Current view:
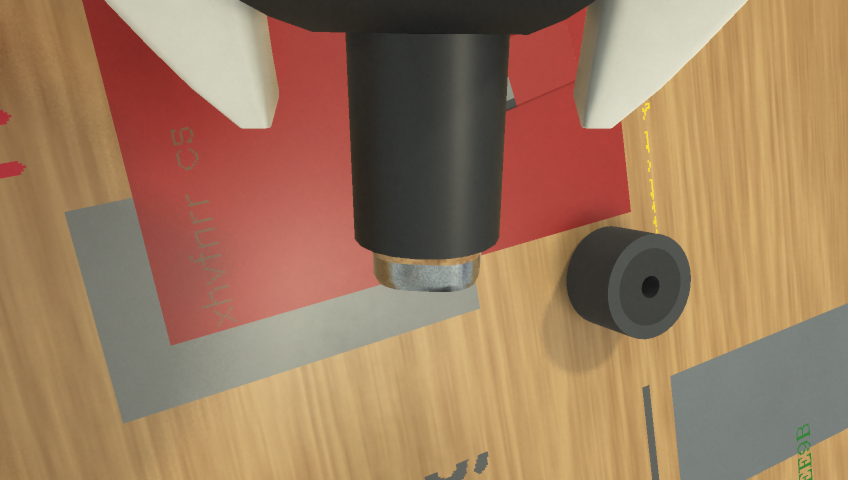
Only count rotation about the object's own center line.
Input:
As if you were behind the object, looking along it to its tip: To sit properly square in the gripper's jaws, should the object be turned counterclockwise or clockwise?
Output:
counterclockwise
